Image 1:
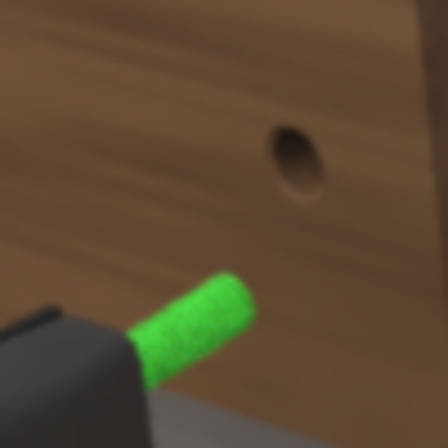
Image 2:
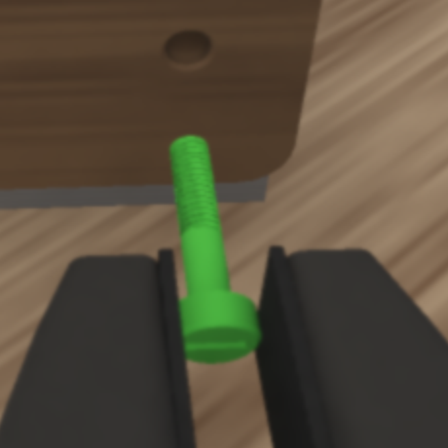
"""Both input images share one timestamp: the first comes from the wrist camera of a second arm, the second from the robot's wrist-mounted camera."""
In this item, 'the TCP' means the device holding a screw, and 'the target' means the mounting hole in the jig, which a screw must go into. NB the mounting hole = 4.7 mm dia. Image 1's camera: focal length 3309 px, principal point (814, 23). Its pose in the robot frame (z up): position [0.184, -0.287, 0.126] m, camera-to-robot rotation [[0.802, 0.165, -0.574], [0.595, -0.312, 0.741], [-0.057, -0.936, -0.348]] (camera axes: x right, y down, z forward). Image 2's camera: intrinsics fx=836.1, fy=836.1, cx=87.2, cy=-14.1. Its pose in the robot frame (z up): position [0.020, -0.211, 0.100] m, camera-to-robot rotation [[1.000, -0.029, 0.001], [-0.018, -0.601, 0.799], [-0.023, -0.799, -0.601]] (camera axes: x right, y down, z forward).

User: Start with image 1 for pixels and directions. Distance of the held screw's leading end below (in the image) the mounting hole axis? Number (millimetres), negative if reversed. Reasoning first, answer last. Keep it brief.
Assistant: Tip at (234, 300), mounting hole at (294, 164)
Gap along the axis ≈ 6.4 mm
Pushed straight in, it lands at (302, 265)
Its miss has a component of 94.1 px down in the image
Scale that way ≈ 14.91 px/mm
Offset = 94.1 / 14.91 = 6.3 mm
So: 6.3

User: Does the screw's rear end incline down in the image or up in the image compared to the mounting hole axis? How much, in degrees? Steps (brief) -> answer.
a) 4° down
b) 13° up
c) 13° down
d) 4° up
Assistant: Tip at (234, 300)
10 mm back along its center line: (123, 370)
If it were straight, that would be at (120, 359)
The difference has a component of 11.3 px down in the image
At about 15.65 px/mm, that's 11.3 / 15.65 = 0.7 mm
Its rear end leans asin(0.7 / 10) = 4° that way, so its tip points up in the image
So: a

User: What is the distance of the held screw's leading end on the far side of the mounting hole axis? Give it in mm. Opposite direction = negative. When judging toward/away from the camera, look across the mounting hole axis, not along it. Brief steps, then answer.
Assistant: Image 1: tip at (234, 300), mounting hole at (294, 164)
Image 2: tip at (188, 147), mounting hole at (188, 51)
Let g be the gap along the axis, d the offset away from image 1's camera, and s the offset downward in image 1
s ≈ 6.3 mm
In image 1 it looks 7.4 mm out along the axis: 0.78 g + 0.63 d - 0.01 s = 7.4
In image 2 it looks -1.7 mm across the axis (right is positive): -0.94 d + 0.33 s = -1.7
Solving: g = 6.3 mm, d = 4.0 mm
So: 4.0
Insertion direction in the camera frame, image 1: [0.59, -0.31, 0.74]
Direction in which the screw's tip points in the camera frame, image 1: [0.58, -0.39, 0.71]
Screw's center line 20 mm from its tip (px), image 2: (215, 338)
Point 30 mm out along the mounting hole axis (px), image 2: (235, 318)
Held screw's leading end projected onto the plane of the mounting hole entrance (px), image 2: (181, 103)

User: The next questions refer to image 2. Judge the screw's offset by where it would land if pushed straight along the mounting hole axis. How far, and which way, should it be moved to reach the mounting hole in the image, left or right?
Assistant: 1.6 mm right

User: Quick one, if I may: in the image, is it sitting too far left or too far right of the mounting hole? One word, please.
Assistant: left

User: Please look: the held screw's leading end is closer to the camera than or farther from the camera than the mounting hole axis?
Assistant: Farther

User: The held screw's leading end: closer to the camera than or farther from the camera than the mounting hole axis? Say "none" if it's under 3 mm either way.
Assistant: Farther
